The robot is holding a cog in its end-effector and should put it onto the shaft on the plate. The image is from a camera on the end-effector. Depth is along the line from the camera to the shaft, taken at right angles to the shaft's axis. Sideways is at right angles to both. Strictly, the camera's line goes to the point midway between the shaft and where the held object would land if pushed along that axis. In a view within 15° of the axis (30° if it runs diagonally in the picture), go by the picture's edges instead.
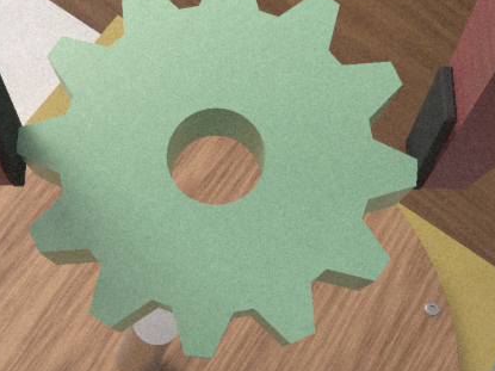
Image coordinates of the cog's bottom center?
[215, 179]

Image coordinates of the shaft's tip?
[156, 321]

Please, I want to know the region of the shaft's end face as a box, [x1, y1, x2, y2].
[132, 298, 180, 344]

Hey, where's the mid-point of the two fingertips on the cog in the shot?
[215, 165]

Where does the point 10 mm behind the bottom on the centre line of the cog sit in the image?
[215, 163]

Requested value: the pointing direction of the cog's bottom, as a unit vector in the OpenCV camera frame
[0.02, 0.09, 1.00]

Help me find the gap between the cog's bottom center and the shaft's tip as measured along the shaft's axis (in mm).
93.4

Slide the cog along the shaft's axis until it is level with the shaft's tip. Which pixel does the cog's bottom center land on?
[144, 325]

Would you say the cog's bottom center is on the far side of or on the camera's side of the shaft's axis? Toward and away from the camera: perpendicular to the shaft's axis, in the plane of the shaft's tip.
Camera's side

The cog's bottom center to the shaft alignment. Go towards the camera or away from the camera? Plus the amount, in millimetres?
2.5 mm away

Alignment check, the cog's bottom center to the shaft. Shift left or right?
Right

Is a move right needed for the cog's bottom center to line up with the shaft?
Yes

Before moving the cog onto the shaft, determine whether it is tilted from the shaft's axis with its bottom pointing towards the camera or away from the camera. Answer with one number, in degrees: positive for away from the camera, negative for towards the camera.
16

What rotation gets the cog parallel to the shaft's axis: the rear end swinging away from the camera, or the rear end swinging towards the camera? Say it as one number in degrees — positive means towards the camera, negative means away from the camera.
-16

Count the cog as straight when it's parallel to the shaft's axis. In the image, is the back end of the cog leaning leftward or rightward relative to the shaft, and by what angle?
Leftward, 6°

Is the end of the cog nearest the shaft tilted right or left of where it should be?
right
